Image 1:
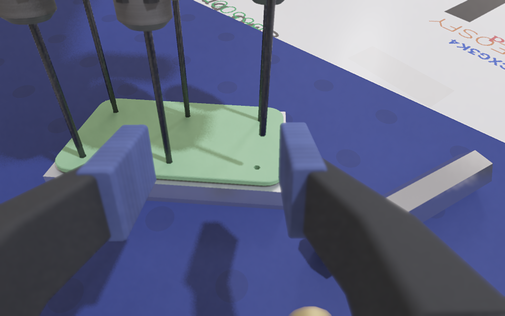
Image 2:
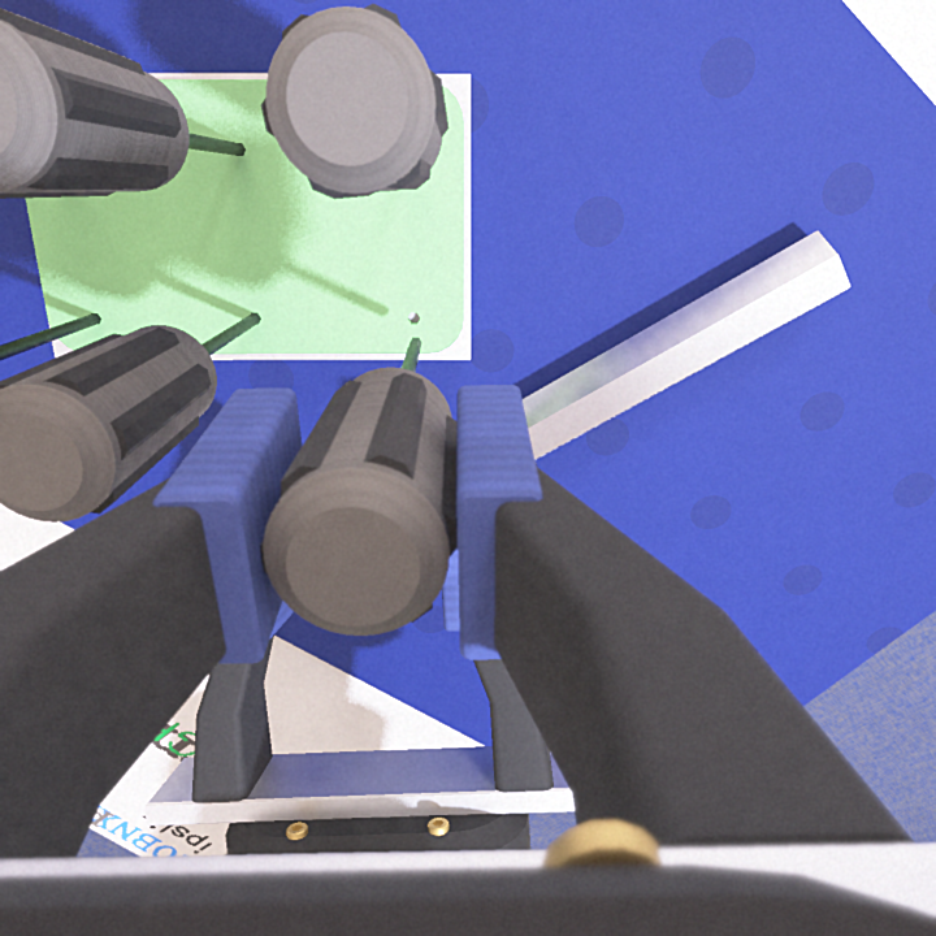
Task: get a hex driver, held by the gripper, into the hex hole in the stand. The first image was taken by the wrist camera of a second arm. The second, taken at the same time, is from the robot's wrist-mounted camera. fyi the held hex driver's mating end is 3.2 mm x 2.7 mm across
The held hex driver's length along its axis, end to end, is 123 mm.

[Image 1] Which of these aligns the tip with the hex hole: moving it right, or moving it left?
Left

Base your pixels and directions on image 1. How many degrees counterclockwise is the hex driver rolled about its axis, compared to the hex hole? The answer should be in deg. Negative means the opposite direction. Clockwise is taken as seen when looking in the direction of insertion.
+1

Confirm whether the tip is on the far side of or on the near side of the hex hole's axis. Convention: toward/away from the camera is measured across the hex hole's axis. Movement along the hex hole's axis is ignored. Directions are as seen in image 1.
Near side
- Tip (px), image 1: (262, 135)
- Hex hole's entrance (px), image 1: (257, 167)
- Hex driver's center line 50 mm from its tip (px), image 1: (269, 19)
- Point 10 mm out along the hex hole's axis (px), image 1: (257, 151)
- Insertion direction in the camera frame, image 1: [-0.03, 0.77, 0.63]
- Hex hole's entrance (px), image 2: (414, 318)
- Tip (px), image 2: (415, 342)
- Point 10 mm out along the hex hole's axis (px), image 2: (412, 324)
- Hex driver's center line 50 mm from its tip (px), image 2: (402, 391)
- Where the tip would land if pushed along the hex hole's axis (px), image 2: (420, 327)
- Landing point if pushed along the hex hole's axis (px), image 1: (260, 171)

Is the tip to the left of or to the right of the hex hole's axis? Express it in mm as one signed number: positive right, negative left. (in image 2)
+1.6

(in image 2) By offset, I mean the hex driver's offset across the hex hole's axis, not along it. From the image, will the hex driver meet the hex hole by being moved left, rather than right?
Yes
